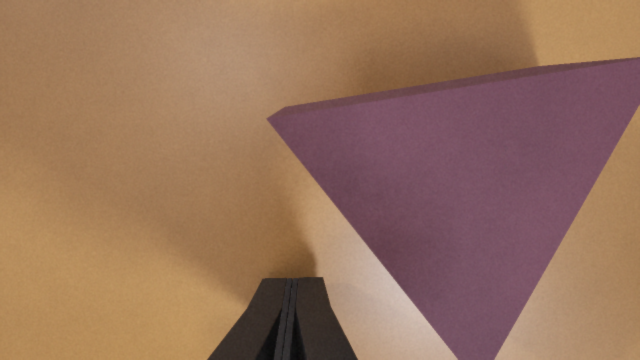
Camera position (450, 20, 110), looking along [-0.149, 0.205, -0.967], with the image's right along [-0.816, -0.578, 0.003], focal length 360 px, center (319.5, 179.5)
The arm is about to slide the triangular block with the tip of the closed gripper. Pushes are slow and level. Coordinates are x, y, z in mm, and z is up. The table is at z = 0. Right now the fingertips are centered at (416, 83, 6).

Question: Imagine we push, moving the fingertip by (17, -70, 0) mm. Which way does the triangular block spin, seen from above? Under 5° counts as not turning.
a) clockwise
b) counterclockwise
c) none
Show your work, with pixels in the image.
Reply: The push goes from (294, 309) to (384, 99).
In the image, it goes mostly up.
The center of mass is at (437, 178). Projected to the push's height, it's at (422, 166).
The push's line passes left of the center of mass.
Pushing up, left of the center of mass, turns it clockwise.
Answer: a

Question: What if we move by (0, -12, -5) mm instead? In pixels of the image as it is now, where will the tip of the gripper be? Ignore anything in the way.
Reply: (315, 274)
